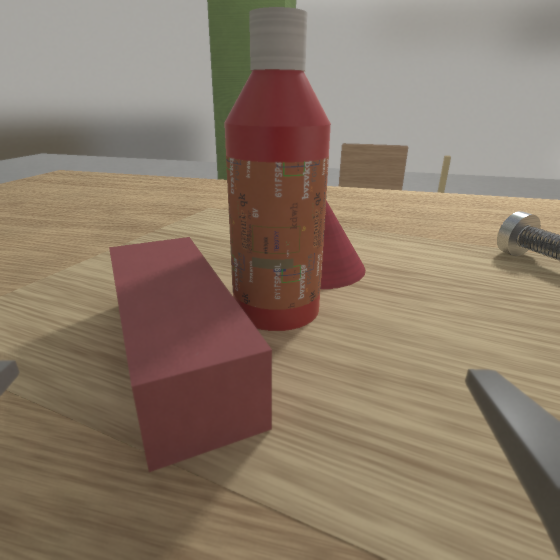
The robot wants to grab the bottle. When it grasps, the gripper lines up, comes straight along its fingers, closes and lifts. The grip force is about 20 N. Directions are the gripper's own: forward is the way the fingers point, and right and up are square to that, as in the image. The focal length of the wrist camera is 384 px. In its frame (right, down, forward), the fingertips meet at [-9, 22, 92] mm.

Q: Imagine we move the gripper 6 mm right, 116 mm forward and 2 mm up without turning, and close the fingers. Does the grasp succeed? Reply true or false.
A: false

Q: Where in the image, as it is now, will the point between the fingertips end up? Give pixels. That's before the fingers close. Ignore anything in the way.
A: [276, 220]

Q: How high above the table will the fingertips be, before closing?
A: 70 mm
